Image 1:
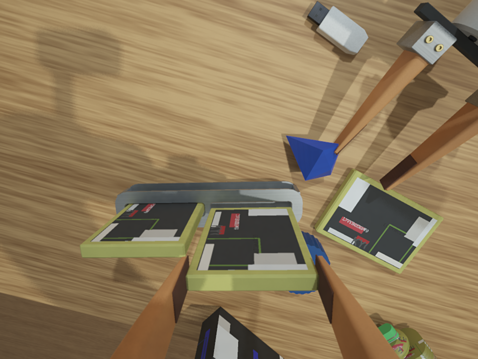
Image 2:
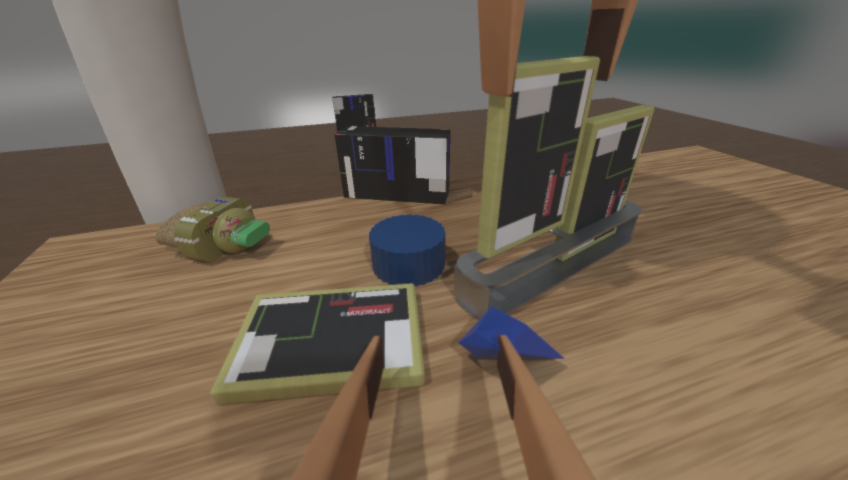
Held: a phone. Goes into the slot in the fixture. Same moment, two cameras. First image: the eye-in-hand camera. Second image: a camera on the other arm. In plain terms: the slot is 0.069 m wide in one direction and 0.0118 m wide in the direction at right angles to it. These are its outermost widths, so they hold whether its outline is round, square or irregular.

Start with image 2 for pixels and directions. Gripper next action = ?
It's lined up and straight, so slide it straight in.
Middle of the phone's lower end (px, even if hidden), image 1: (250, 212)
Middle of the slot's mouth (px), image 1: (250, 208)
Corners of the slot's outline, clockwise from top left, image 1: (210, 203), (291, 201), (291, 214), (211, 215)
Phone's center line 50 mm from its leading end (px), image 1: (251, 240)
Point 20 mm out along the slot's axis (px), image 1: (251, 218)
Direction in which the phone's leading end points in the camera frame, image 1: [0.04, -0.26, 0.97]
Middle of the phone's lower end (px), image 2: (522, 238)
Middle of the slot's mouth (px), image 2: (520, 249)
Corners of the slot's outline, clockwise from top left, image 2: (472, 264), (549, 229), (564, 236), (486, 274)
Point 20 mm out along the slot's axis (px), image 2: (525, 221)
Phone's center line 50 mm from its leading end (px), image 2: (535, 157)
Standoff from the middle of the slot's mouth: 8.3 mm
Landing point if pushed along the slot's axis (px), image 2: (520, 249)
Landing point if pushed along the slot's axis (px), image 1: (250, 208)
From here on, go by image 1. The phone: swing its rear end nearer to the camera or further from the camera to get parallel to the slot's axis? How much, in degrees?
0 deg
